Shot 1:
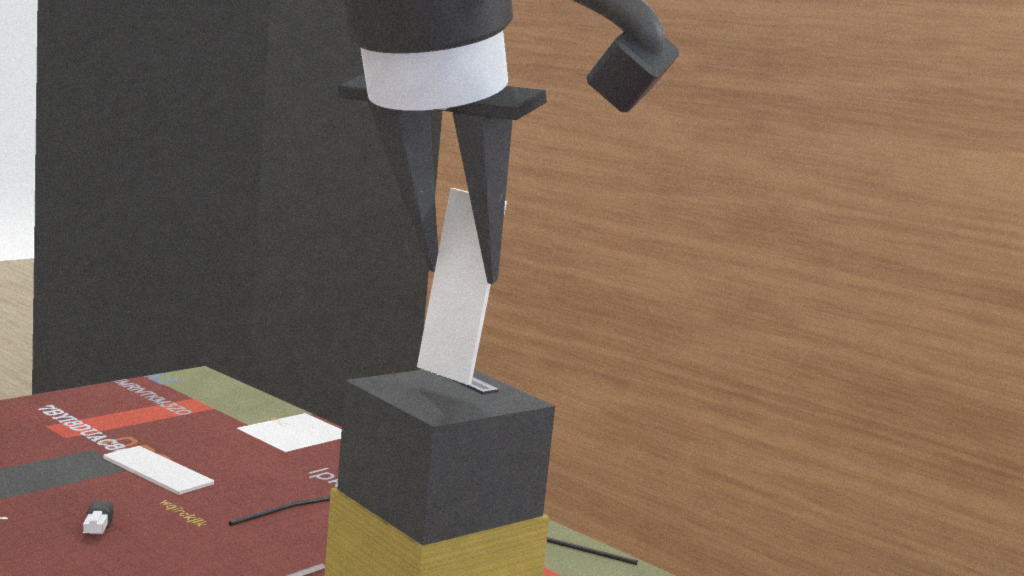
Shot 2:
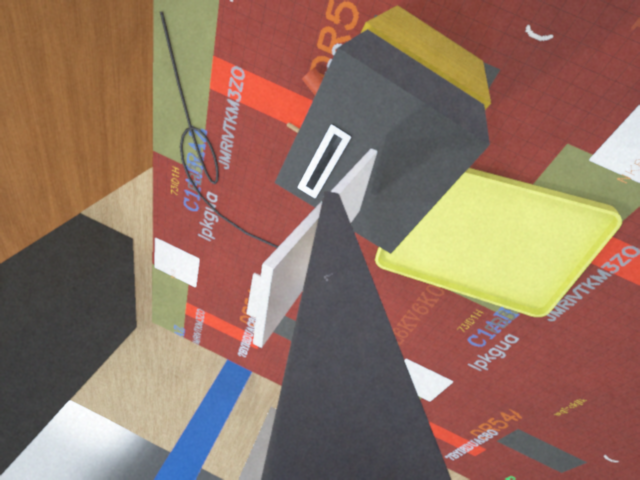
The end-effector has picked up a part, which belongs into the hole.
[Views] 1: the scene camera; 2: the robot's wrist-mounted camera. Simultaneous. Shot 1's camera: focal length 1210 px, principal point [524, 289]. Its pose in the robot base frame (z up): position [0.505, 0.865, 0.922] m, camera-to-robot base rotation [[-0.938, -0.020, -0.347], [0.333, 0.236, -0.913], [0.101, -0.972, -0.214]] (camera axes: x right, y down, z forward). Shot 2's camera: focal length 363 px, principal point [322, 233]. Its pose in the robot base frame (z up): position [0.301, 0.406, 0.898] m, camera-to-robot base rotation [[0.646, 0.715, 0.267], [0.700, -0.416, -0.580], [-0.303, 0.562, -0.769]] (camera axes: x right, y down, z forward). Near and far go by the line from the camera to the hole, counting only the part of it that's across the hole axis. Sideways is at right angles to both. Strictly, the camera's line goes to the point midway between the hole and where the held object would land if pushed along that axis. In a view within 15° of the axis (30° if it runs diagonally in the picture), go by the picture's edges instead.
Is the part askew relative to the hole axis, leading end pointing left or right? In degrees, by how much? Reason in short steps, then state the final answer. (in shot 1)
Leading end at [443, 375]
50 mm back along its center line: [463, 273]
If it were straight, that would be at [452, 273]
The difference has a component of 10.3 px right
At about 2.14 px/mm, that's 10.3 / 2.14 = 4.8 mm
Its tail end leans asin(4.8 / 50) = 6° that way, so its leading end points left
So: 6° left

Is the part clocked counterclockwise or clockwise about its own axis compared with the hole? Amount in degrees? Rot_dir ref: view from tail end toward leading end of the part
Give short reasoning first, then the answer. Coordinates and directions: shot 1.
Across its leading end, its midline runs from [418, 367] to [469, 384]
Matched to the hole, that would run from [424, 366] to [463, 385]
So it's rolled about 16° counterclockwise
So: 16° counterclockwise

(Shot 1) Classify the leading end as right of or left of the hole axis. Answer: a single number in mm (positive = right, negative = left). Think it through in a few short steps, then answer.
Leading end at [443, 375], hole at [467, 379]
Gap along the axis ≈ 6.3 mm
Pushed straight in, it lands at [442, 388]
Its miss has a component of 23.5 px left
Scale that way ≈ 2.06 px/mm
Offset = 23.5 / 2.06 = 11.4 mm
So: -11.4

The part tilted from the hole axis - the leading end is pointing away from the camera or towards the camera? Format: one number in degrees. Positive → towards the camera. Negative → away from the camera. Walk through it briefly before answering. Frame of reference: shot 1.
If it were straight, the part would be seen about 73° from end-on
It's seen about 77° from end-on
Its tail end leans 77 - 73 = 4° away from the camera, so its leading end points towards the camera
So: 4

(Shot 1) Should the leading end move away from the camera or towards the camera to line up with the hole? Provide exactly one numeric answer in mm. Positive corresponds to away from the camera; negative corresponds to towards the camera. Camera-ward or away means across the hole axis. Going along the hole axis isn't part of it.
18.8
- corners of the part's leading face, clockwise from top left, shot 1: [416, 367], [420, 366], [471, 384], [467, 385]
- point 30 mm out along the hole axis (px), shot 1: [472, 320]
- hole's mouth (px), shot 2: [322, 164]
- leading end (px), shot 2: [365, 181]
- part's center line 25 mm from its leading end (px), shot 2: [345, 205]
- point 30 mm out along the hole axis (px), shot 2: [300, 194]
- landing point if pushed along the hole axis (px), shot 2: [367, 175]
